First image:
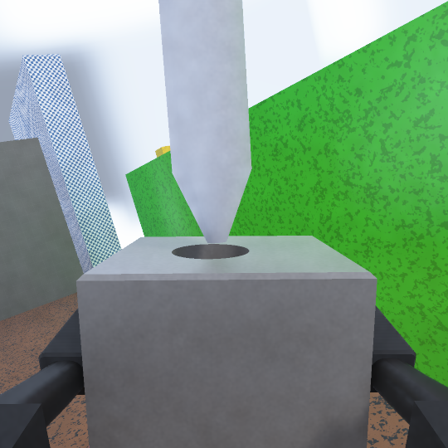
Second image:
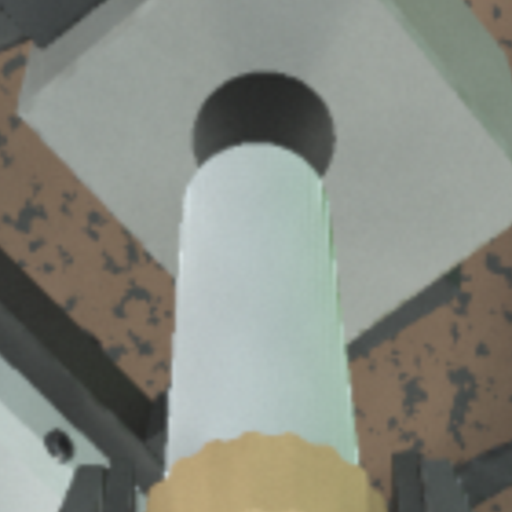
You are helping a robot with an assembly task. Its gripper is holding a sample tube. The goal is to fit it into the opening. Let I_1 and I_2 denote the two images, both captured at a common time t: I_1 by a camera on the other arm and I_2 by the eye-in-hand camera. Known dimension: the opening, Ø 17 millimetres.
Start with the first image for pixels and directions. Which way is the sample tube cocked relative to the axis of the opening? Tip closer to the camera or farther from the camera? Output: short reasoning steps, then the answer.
If it were straight, the sample tube would be seen about 80° from end-on
It's seen about 83° from end-on
Its back end leans 83 - 80 = 3° farther from the camera, so its tip points closer to the camera
Answer: Closer

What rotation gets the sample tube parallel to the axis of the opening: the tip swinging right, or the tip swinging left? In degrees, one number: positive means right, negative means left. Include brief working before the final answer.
Tip at (216, 241)
30 mm back along its center line: (207, 94)
If it were straight, that would be at (215, 92)
The difference has a component of 8.2 px left
At about 5.01 px/mm, that's 8.2 / 5.01 = 1.6 mm
Its back end leans asin(1.6 / 30) = 3° that way, so its tip points right
Answer: -3

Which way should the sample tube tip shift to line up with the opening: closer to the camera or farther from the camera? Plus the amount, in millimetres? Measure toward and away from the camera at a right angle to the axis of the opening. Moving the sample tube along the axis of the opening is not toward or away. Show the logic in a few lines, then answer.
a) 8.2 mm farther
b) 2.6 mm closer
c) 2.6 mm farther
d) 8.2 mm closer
The first image: tip at (216, 241), opening at (210, 250)
The second image: tip at (254, 170), opening at (263, 140)
Let g be the gap along the axis, d the offset away from the first image's camera, and s the offset to the right in the first image
s ≈ 1.4 mm
In the first image it looks 1.8 mm out along the axis: 0.98 g + 0.19 d = 1.8
In the second image it looks -1.1 mm across the axis (right is positive): 0.77 d + 0.64 s = -1.1
Solving: g = 2.3 mm, d = -2.6 mm
Answer: c
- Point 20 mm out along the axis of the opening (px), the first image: (209, 157)
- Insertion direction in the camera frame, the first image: [0.01, 0.99, 0.16]
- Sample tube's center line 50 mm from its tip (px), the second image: (259, 345)
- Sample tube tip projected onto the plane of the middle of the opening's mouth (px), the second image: (254, 162)
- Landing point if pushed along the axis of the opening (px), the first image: (217, 253)
